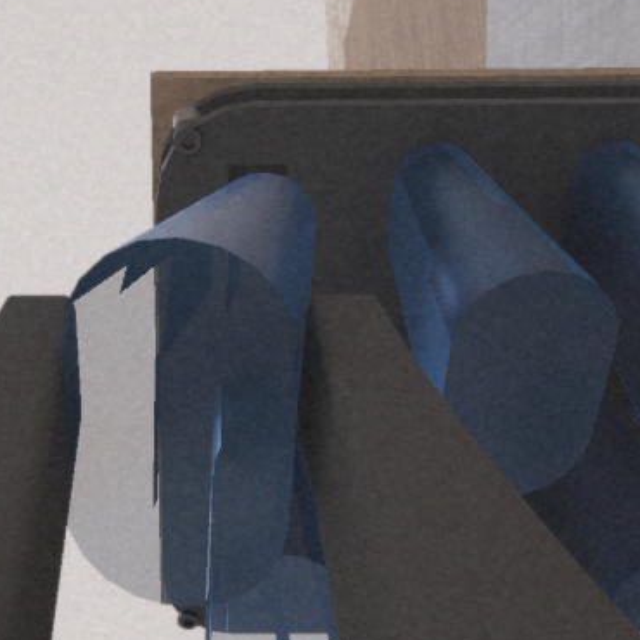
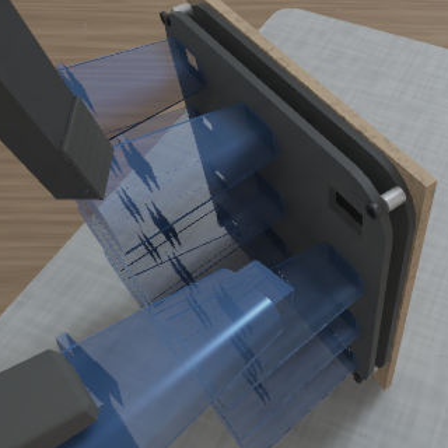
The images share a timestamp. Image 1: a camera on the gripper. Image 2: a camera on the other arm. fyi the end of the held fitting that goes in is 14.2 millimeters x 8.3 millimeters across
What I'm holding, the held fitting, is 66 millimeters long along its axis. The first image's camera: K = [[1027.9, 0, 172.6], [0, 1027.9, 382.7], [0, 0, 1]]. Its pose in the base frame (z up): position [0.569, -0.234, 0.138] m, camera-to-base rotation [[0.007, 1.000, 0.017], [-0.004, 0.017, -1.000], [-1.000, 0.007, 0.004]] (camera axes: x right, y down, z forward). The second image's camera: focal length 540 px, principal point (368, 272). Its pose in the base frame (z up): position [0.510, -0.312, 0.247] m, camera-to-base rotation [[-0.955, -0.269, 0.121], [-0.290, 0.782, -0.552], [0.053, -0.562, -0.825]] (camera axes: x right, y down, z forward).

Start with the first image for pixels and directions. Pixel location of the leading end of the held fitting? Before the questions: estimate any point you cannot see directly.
(270, 242)
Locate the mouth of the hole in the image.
(257, 208)
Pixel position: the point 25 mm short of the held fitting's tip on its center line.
(245, 293)
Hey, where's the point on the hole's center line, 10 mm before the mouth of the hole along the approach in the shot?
(261, 233)
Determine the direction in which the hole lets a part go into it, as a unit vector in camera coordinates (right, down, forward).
[0.00, -0.55, 0.83]
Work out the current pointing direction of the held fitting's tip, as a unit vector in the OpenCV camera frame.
[0.21, -0.37, 0.90]
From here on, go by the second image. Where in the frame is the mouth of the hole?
(344, 210)
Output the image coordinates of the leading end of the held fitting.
(274, 283)
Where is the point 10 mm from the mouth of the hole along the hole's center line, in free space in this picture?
(318, 226)
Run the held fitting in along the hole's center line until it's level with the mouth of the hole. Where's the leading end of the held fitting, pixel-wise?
(364, 227)
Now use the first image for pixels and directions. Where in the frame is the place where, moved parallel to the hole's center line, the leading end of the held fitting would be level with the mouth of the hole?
(255, 160)
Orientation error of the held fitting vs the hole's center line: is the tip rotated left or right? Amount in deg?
9.5 degrees right
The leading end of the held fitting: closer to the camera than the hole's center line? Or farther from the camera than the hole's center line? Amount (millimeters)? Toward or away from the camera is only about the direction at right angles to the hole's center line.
8.8 mm closer
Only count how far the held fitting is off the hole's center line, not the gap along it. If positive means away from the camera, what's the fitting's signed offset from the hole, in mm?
-8.8 mm
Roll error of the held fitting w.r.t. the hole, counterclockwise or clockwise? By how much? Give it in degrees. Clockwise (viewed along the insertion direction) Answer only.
0.5 degrees clockwise
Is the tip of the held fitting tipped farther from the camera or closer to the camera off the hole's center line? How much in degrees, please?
13.4 degrees farther
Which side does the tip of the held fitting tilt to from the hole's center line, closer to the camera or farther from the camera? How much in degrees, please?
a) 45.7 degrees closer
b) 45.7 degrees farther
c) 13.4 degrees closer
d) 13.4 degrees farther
d
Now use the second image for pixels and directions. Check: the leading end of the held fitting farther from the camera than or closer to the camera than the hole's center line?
Closer
